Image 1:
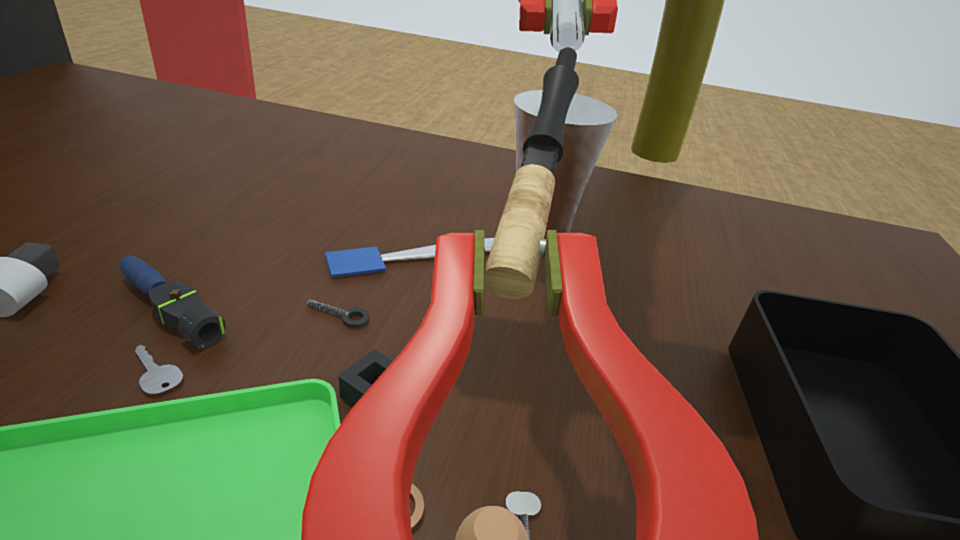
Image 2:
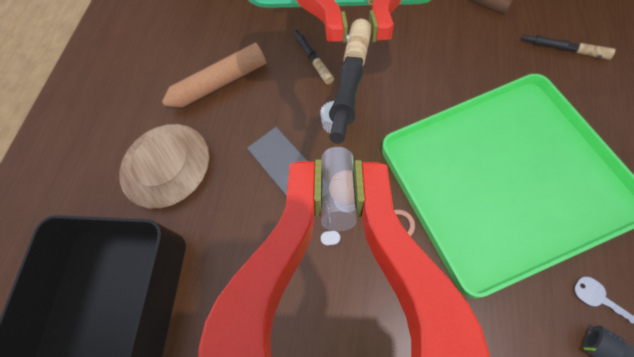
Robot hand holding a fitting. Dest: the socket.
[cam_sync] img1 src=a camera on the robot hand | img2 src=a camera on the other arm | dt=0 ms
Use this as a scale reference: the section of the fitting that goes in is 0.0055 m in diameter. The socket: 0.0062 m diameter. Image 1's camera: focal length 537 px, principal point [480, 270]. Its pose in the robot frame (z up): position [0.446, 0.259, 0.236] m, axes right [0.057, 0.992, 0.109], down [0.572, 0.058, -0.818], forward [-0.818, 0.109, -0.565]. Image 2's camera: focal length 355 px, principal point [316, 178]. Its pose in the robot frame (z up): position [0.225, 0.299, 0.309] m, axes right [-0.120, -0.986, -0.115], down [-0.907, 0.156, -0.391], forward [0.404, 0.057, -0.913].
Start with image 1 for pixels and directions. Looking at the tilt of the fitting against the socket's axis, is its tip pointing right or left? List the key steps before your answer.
Tip at [567, 55]
50 mm back along its center line: [536, 173]
If it were straight, that would be at [572, 171]
The difference has a component of 35.5 px left
At about 4.36 px/mm, that's 35.5 / 4.36 = 8.1 mm
Its back end leans asin(8.1 / 50) = 9° that way, so its tip points right
=> Right
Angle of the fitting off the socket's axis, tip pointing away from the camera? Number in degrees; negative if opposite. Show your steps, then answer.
If it were straight, the fitting would be seen about 30° from end-on
It's seen about 31° from end-on
Its back end leans 31 - 30 = 1° away from the camera, so its tip points towards the camera
=> -1
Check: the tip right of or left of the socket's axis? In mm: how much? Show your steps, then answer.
Tip at [567, 55], socket at [567, 38]
Gap along the axis ≈ 9.3 mm
Pushed straight in, it lands at [567, 39]
Its miss has a component of 0.2 px left
Scale that way ≈ 3.42 px/mm
Offset = 0.2 / 3.42 = 0.1 mm
=> Left, 0.1 mm
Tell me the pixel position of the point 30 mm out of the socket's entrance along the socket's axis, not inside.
[569, 97]
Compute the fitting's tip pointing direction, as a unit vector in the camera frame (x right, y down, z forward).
[0.24, -0.78, 0.58]
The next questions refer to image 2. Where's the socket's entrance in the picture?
[337, 157]
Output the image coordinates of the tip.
[336, 138]
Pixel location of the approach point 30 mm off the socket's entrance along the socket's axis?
[336, 100]
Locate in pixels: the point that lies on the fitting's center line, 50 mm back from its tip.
[353, 63]
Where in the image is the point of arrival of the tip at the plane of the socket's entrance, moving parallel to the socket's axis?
[337, 157]
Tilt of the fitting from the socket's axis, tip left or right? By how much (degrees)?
Left, 9°
